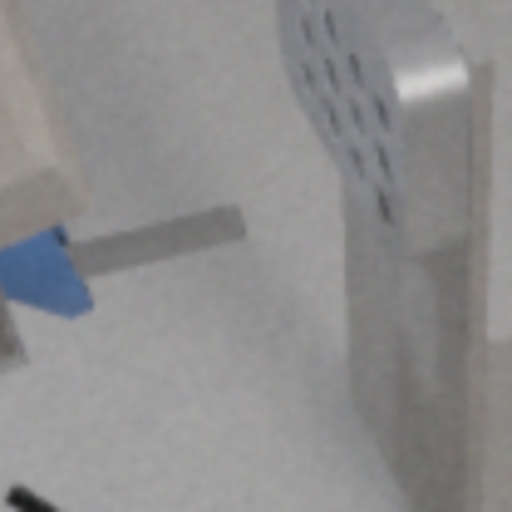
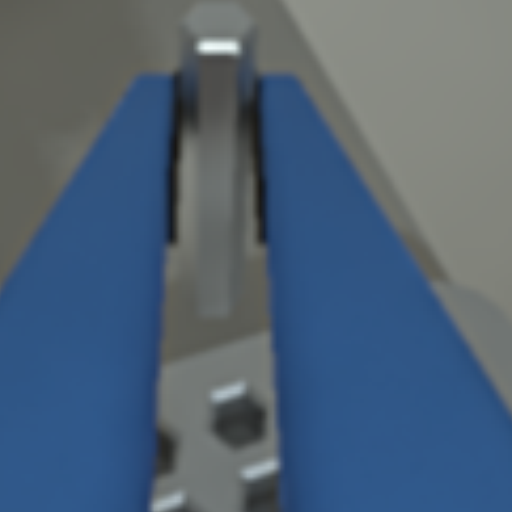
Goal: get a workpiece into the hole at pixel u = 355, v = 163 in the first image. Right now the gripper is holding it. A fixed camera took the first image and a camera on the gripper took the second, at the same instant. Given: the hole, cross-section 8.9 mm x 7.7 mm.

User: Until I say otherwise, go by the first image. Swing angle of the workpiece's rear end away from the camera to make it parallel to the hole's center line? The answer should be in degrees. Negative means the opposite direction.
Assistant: 2
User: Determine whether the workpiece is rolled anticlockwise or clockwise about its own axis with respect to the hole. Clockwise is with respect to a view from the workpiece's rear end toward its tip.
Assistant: clockwise
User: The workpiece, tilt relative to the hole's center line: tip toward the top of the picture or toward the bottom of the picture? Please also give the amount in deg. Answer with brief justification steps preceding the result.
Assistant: Tip at (239, 221)
30 mm back along its center line: (99, 256)
If it were straight, that would be at (99, 261)
The difference has a component of 4.9 px toward the top of the picture
At about 4.99 px/mm, that's 4.9 / 4.99 = 1.0 mm
Its rear end leans asin(1.0 / 30) = 2° that way, so its tip points toward the bottom of the picture
=> 2° down
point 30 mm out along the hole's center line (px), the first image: (218, 202)
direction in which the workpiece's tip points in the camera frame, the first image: [0.91, -0.26, 0.32]
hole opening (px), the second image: (239, 416)
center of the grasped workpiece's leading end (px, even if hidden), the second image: (211, 293)
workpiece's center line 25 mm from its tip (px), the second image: (214, 183)
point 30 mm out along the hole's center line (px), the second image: (242, 297)
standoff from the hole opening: 26.7 mm
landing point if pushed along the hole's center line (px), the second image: (211, 399)
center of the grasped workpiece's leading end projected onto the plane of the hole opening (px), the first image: (361, 186)
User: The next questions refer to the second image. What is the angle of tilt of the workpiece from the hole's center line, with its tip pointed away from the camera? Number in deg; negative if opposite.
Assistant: 3
